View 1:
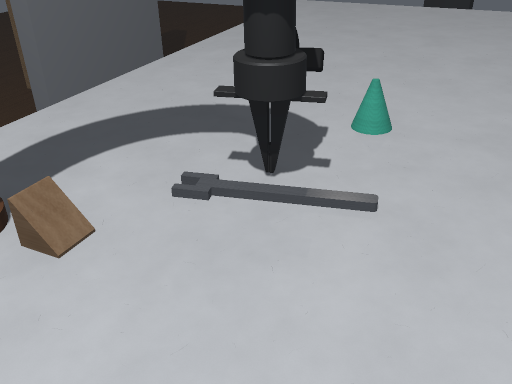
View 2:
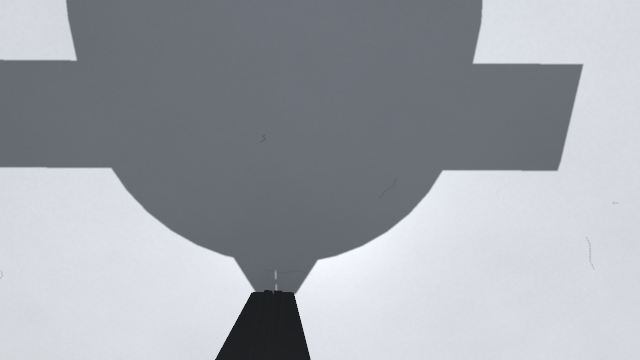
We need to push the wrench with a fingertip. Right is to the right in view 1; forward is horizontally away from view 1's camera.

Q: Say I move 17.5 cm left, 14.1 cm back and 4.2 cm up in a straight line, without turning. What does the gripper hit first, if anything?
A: Nothing
